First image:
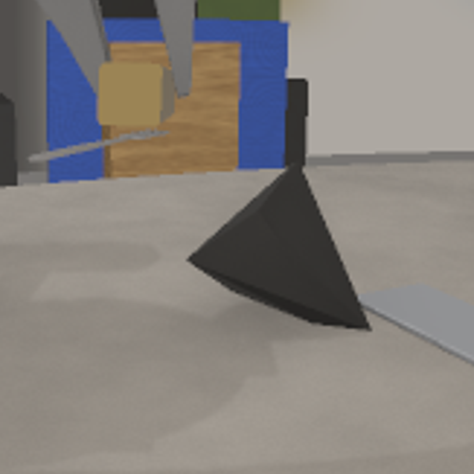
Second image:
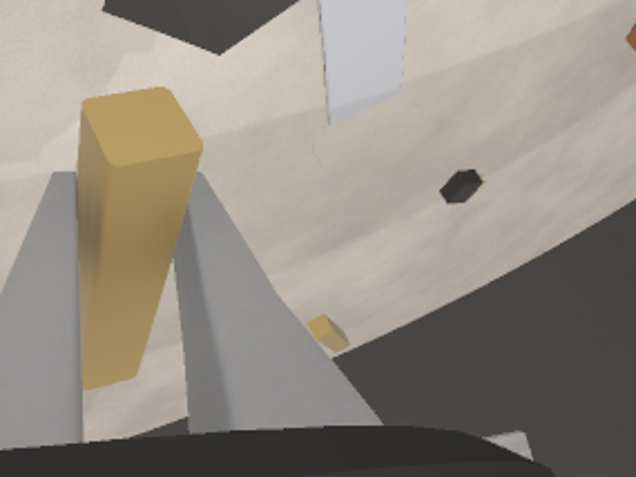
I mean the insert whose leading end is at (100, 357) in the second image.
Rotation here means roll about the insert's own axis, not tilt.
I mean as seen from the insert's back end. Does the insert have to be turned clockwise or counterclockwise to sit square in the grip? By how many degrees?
Clockwise, 16.5 deg
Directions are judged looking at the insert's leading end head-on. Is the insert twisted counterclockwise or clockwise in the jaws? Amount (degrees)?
Clockwise, 16.5 deg
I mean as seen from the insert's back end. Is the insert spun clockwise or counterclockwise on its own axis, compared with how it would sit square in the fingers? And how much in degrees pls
Counterclockwise, 16.5 deg
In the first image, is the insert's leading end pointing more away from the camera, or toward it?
Toward
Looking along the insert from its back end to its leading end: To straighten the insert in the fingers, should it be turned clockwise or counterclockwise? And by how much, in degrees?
Clockwise, 16.5 deg
